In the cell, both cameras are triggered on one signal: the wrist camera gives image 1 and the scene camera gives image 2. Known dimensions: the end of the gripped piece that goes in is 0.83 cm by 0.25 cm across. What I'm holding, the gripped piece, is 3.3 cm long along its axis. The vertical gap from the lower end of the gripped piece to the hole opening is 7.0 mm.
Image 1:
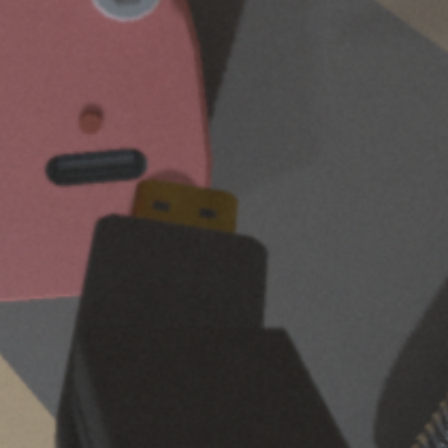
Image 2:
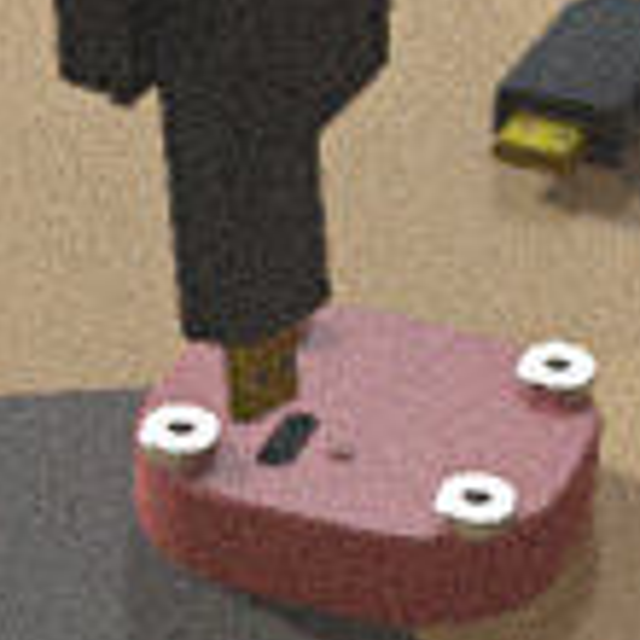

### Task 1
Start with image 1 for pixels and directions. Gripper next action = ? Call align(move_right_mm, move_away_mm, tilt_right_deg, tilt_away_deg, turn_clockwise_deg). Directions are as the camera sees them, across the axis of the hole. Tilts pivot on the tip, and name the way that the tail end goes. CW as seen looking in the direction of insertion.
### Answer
align(-7.2, 0.4, 12, -11, -10)

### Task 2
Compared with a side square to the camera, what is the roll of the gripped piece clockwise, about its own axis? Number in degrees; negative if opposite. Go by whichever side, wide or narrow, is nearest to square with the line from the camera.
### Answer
-1.6
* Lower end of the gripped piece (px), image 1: [186, 194]
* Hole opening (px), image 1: [96, 167]
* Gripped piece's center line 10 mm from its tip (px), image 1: [175, 280]
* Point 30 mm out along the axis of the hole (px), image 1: [116, 372]
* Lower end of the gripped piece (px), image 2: [265, 410]
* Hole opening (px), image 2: [287, 439]
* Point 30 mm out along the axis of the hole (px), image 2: [302, 100]
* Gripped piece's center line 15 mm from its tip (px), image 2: [248, 219]
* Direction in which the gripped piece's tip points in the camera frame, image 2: [0.09, 0.93, 0.35]
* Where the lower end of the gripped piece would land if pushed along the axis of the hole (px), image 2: [262, 486]
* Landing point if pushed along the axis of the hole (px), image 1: [178, 154]

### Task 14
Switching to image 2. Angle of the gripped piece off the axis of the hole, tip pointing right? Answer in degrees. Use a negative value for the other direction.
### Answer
6.9

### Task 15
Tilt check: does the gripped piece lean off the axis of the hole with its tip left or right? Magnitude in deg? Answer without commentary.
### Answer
Right, 6.9°

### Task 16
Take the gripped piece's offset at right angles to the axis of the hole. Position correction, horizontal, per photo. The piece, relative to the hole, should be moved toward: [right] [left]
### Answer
Right
